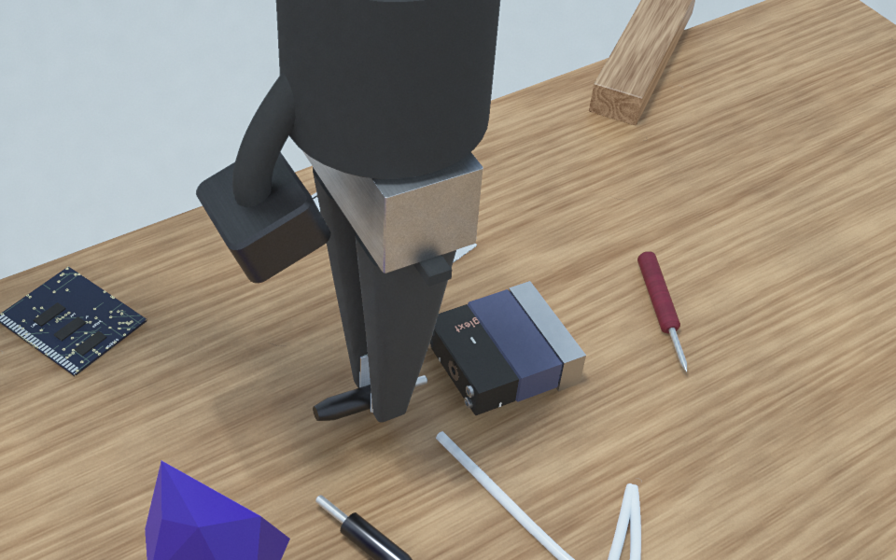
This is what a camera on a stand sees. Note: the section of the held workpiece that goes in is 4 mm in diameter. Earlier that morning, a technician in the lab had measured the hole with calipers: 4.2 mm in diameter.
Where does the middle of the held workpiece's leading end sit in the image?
(426, 379)
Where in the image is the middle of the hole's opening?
(453, 370)
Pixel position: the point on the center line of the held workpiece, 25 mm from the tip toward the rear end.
(376, 394)
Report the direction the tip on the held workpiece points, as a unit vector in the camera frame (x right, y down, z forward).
[0.88, -0.24, 0.40]
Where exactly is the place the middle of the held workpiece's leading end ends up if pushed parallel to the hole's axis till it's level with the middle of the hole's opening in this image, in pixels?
(452, 370)
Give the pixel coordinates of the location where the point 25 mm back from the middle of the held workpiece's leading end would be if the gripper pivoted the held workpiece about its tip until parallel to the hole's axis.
(376, 396)
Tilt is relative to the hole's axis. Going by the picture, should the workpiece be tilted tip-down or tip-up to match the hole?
tip-up
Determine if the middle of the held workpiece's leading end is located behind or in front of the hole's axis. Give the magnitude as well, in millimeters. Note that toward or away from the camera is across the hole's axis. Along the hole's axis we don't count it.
1.4 mm behind
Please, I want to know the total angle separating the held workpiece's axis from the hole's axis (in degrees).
3
